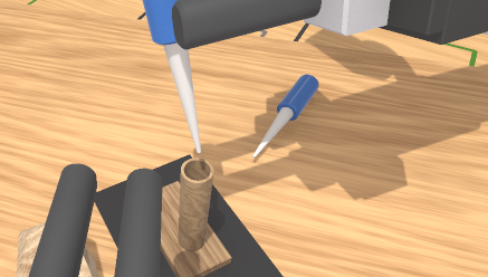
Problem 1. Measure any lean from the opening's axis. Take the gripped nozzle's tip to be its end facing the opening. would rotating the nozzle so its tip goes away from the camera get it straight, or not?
yes
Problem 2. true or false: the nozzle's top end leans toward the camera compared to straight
false
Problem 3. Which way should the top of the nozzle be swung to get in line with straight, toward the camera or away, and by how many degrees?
Toward the camera, 14°
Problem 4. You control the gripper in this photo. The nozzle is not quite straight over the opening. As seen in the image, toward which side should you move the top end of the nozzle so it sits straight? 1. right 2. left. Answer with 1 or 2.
1
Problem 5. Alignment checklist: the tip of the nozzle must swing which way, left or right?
left
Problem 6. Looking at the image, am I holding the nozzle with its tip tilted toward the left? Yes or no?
No
